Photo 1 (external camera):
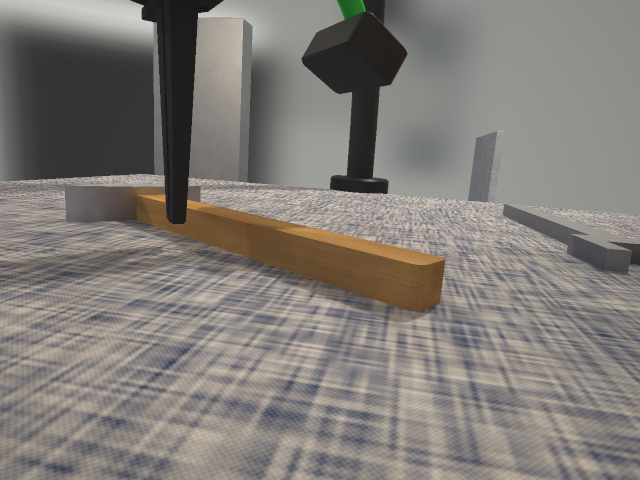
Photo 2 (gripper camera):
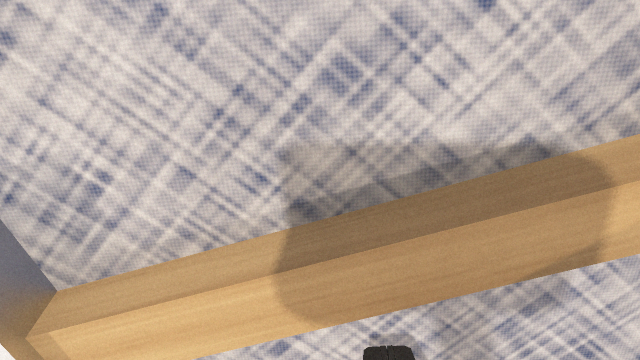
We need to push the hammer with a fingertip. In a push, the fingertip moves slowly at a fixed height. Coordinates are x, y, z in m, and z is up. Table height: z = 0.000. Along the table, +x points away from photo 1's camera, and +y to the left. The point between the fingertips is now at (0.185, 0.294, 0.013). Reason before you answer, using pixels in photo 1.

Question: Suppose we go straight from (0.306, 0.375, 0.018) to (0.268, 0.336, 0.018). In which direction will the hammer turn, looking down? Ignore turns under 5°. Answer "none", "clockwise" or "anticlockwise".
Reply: Center of mass: (158, 204)
Path: (120, 184) to (153, 192)
Looking along the push, its line passes 0.001 m left of the center of mass.
That leaves almost no lever to turn it.
Answer: none
